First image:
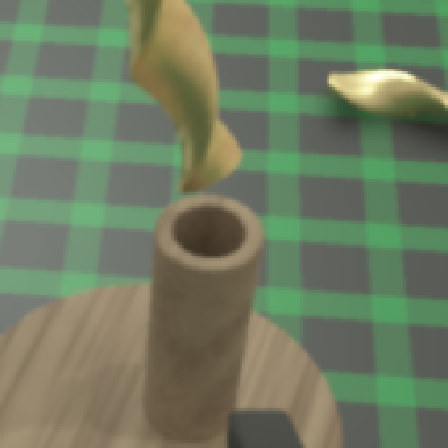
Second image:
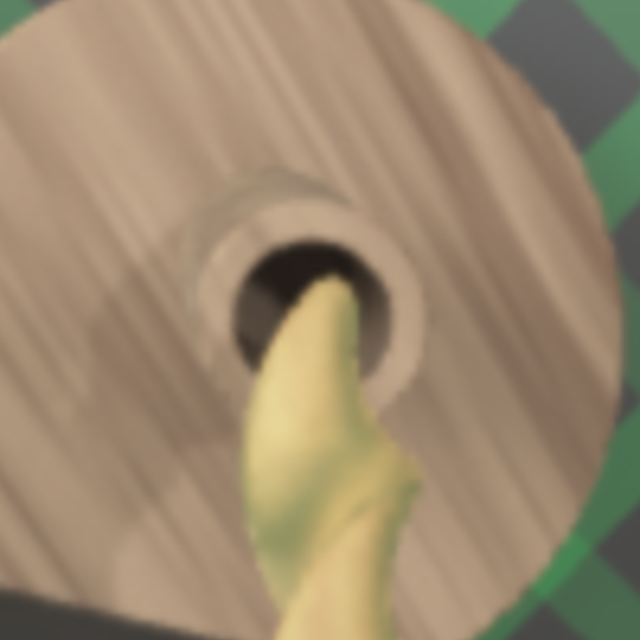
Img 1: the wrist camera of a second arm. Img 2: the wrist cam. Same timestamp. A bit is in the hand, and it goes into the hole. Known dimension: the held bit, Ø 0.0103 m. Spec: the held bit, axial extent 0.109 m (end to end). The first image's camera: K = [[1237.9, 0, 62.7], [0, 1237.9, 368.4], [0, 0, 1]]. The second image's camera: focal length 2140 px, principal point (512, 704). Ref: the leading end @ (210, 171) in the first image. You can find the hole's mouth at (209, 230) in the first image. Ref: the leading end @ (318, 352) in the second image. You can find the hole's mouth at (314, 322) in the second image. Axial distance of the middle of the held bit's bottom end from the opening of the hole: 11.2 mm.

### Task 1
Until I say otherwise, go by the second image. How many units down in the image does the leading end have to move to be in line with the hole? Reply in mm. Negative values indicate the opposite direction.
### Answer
-0.5
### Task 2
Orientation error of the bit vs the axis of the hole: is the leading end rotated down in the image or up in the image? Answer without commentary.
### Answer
Up
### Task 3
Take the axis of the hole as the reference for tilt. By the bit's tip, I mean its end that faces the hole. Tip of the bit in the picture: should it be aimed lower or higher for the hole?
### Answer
lower
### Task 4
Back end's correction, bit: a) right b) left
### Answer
a
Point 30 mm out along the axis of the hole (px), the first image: (229, 60)
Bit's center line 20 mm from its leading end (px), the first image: (176, 80)
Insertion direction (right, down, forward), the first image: [0.01, 0.63, 0.78]
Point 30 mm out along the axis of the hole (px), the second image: (362, 389)
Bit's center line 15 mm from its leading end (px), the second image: (332, 481)
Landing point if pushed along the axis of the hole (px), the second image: (303, 330)
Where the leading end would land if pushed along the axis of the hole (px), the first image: (203, 229)
